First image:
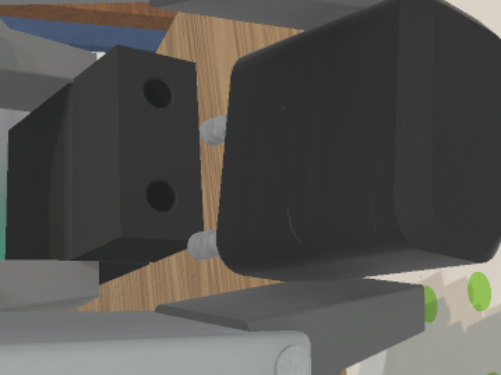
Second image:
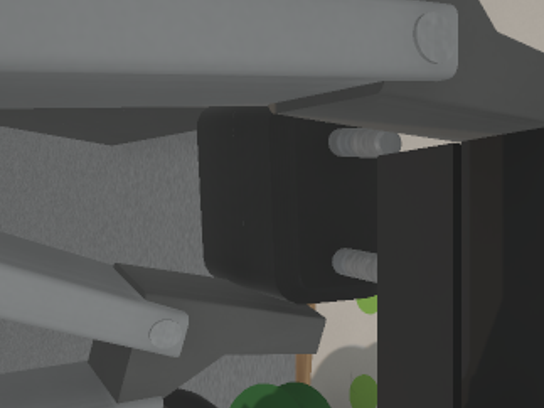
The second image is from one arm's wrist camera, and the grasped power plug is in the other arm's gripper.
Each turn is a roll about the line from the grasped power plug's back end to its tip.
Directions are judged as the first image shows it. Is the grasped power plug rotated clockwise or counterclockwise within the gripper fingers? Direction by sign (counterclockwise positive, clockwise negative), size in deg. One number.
-14

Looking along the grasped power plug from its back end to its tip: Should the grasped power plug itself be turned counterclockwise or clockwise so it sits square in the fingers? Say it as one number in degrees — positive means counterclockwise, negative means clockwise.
14

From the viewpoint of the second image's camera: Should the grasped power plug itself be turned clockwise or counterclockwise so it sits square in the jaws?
Clockwise

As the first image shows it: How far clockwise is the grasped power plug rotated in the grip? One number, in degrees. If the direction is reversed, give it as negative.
14
